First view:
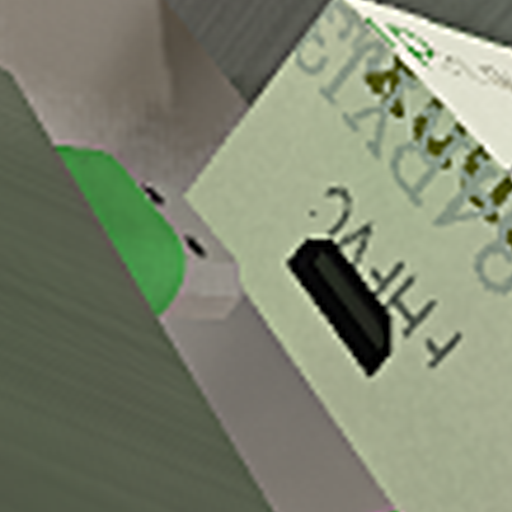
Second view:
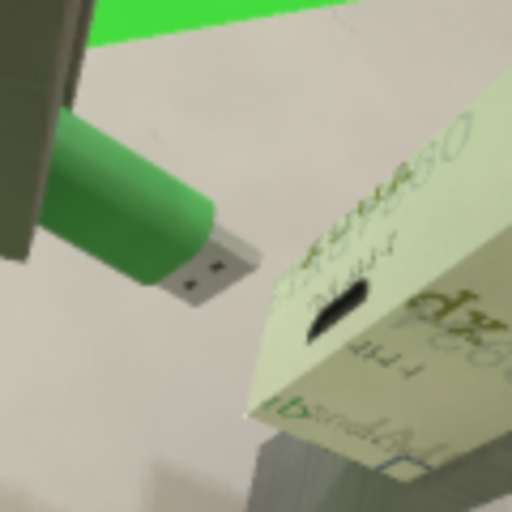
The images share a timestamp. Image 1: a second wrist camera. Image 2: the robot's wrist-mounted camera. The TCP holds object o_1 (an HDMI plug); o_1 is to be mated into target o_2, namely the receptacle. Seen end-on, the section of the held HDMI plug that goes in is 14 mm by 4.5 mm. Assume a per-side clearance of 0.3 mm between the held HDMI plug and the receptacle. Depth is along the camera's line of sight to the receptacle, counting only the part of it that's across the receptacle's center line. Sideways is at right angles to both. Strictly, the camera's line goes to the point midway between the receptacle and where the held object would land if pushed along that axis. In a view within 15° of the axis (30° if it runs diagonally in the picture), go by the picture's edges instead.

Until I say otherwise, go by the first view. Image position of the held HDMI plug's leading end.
(193, 243)
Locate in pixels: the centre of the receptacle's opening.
(343, 298)
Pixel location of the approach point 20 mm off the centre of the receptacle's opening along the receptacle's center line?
(172, 259)
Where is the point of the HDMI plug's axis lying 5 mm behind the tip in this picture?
(153, 239)
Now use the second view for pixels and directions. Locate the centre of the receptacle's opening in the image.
(337, 309)
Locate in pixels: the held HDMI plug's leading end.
(230, 276)
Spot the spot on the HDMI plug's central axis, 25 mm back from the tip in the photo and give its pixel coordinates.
(84, 189)
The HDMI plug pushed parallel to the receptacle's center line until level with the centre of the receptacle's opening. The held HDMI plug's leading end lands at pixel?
(324, 319)
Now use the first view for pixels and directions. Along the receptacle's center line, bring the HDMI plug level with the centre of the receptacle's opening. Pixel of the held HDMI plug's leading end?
(325, 273)
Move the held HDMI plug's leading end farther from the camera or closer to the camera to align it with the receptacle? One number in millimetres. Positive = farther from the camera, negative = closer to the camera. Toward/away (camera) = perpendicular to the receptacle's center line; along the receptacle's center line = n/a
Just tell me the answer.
-3
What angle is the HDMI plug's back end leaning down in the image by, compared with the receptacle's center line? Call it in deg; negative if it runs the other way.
+5.5
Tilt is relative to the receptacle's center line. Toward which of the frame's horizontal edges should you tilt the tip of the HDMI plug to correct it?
Toward the bottom edge
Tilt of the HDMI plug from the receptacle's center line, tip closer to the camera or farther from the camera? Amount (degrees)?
farther, 7.4 deg
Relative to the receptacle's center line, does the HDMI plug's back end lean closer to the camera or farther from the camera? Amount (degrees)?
closer, 7.4 deg
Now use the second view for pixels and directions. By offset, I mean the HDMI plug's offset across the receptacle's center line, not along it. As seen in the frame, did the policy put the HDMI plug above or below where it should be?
Below
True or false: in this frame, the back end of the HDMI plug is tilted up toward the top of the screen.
True
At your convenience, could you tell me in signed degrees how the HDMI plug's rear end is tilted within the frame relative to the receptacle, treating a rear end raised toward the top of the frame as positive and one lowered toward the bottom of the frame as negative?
+5.3°
